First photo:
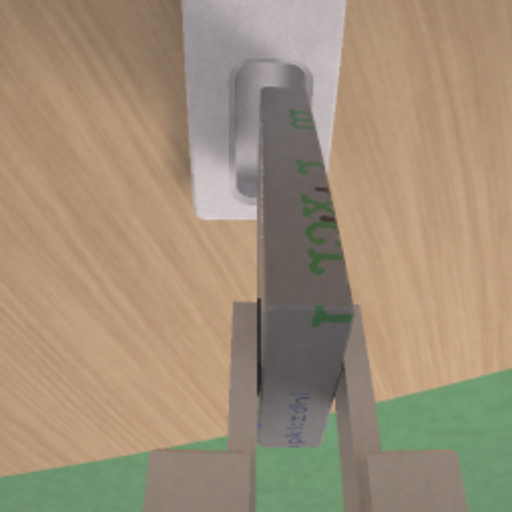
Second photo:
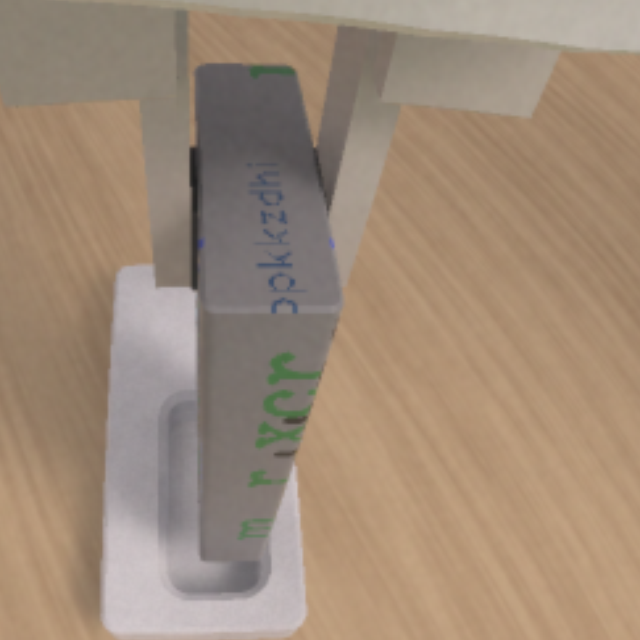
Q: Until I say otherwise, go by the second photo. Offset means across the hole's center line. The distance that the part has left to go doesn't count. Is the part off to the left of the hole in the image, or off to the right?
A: It's off to the right.
